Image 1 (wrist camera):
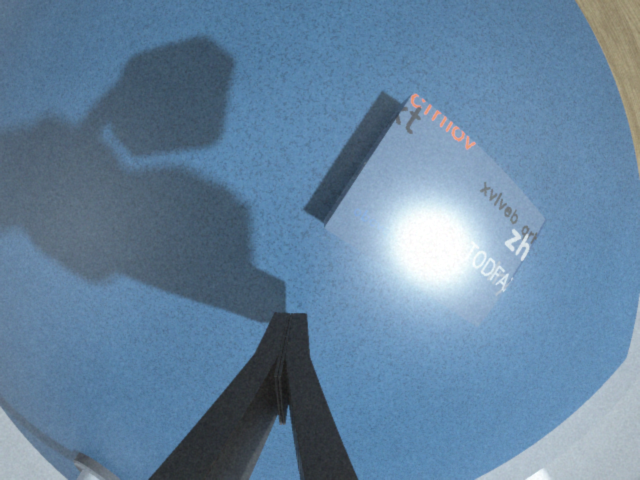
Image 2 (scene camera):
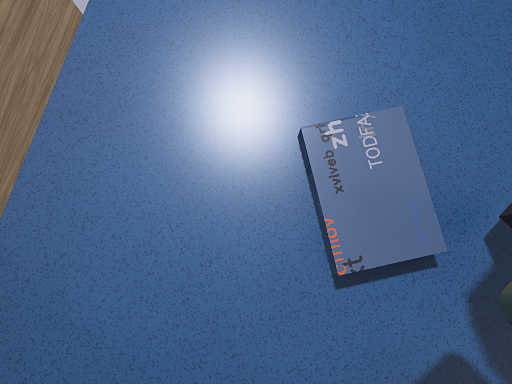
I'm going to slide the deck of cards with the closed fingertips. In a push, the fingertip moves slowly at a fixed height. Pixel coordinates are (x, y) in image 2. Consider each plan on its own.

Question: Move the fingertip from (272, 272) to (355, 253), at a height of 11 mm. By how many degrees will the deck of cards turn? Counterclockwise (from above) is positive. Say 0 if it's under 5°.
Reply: 21

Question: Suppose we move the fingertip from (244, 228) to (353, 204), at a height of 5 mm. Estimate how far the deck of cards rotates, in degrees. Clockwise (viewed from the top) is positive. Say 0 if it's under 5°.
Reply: -17

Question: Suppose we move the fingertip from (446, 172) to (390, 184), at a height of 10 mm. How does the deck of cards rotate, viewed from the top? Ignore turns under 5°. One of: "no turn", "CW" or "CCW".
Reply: no turn

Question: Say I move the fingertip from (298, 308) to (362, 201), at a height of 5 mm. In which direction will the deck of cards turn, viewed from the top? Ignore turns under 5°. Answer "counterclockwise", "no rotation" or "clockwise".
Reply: counterclockwise

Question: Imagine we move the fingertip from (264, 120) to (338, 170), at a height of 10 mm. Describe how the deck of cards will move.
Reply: It slides, and turns clockwise by about 5° (seen from above).

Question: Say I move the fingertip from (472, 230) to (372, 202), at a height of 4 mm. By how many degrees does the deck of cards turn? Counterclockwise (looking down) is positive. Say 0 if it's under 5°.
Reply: -27
